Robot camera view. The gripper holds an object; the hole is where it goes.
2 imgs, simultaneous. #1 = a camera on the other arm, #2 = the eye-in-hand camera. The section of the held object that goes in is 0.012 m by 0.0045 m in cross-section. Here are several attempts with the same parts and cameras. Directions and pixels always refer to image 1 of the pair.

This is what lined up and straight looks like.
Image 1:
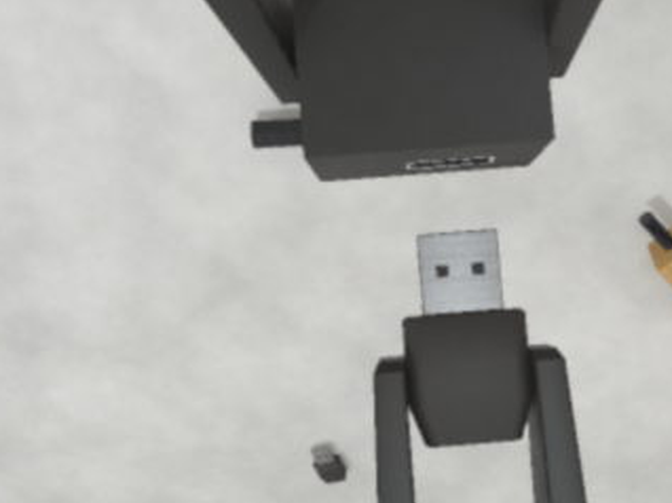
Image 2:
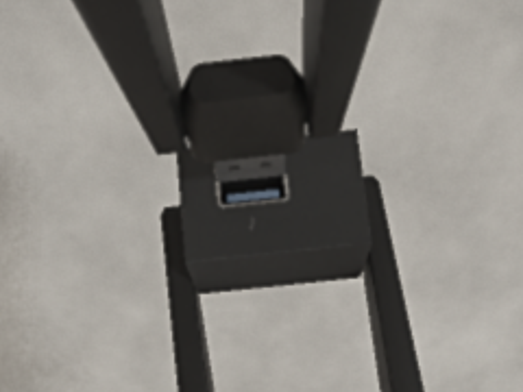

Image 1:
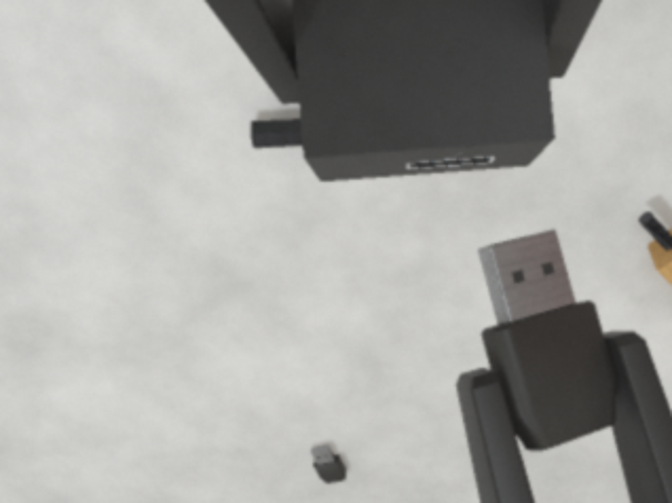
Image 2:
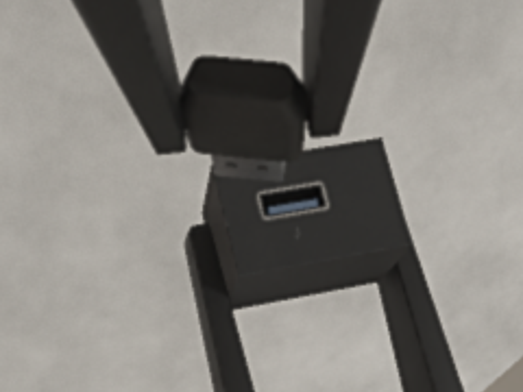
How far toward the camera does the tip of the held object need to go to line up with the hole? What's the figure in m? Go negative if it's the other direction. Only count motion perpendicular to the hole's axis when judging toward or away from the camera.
+0.0038

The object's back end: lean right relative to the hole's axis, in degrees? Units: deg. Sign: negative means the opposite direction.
+10

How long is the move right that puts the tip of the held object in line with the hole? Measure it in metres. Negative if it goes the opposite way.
-0.0091

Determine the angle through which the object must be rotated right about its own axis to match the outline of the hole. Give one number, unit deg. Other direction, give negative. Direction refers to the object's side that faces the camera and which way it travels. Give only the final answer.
-20
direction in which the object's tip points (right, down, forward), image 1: [-0.25, -0.96, 0.08]

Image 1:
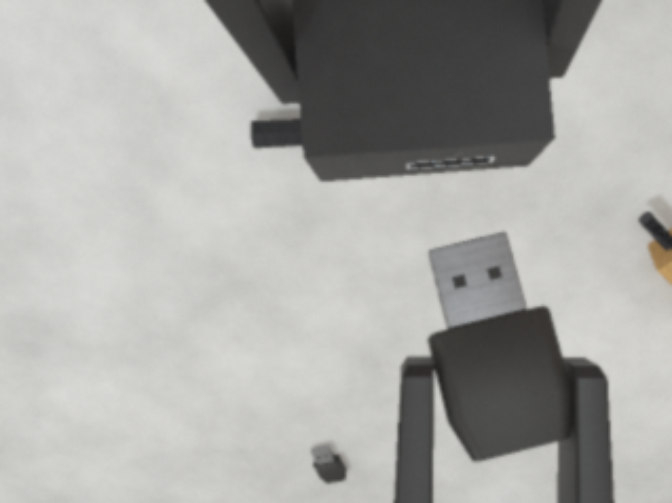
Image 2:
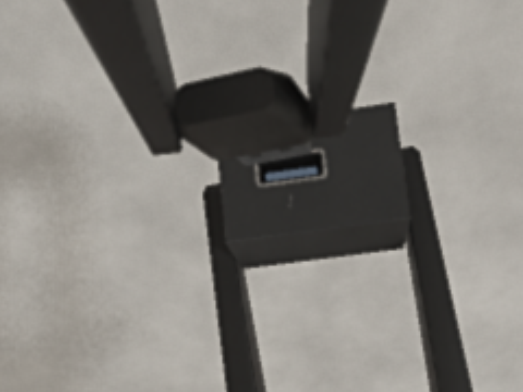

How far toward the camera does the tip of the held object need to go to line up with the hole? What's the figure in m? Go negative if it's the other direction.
-0.0002

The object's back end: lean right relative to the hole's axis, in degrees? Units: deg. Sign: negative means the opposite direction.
+10

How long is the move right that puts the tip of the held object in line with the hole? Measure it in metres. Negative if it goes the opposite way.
-0.0014

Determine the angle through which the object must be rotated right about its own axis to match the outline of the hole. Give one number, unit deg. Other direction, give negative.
0
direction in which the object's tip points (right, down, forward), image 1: [-0.24, -0.96, 0.17]

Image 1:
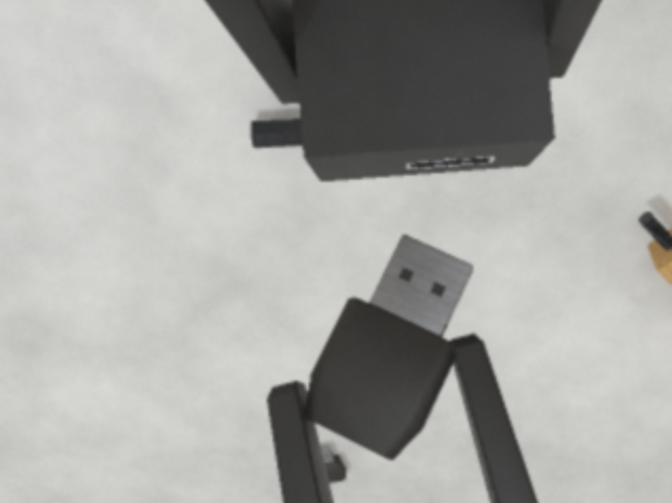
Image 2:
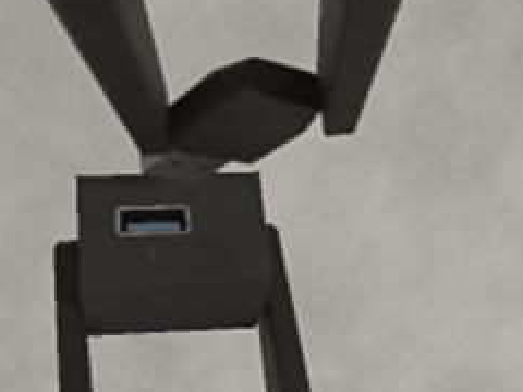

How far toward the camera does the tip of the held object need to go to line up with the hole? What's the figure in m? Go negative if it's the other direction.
+0.0028

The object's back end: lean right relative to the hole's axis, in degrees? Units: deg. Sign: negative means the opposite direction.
-30

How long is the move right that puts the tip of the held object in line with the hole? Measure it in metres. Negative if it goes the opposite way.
+0.0029

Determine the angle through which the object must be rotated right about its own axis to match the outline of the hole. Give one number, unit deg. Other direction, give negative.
+6
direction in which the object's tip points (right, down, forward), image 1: [0.43, -0.88, 0.20]

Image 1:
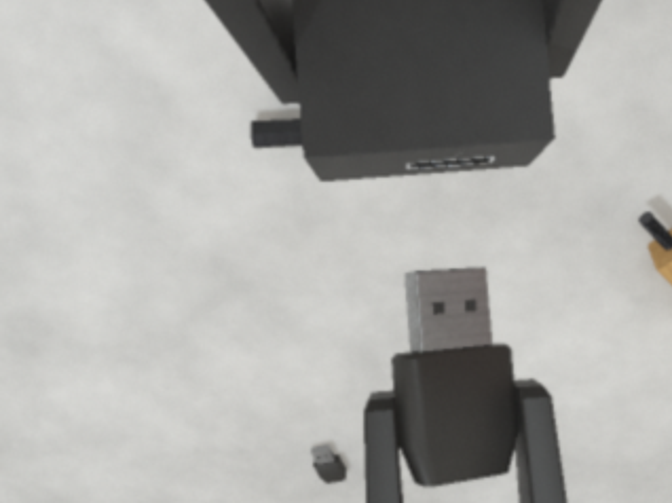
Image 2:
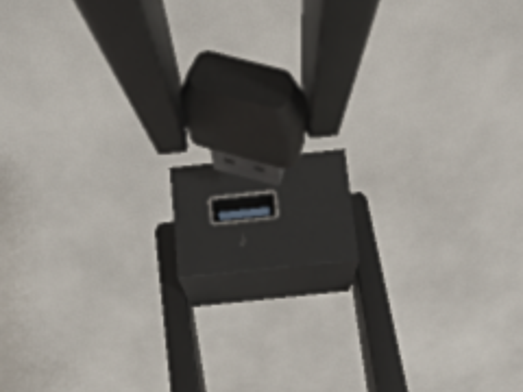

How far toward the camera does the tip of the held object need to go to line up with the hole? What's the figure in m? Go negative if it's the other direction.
+0.0014

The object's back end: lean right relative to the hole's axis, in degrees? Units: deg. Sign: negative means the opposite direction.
0

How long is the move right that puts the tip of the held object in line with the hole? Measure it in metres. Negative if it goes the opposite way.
+0.0021

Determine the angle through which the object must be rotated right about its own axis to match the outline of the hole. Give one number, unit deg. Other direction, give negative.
-22
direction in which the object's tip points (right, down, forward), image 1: [-0.08, -0.99, 0.08]
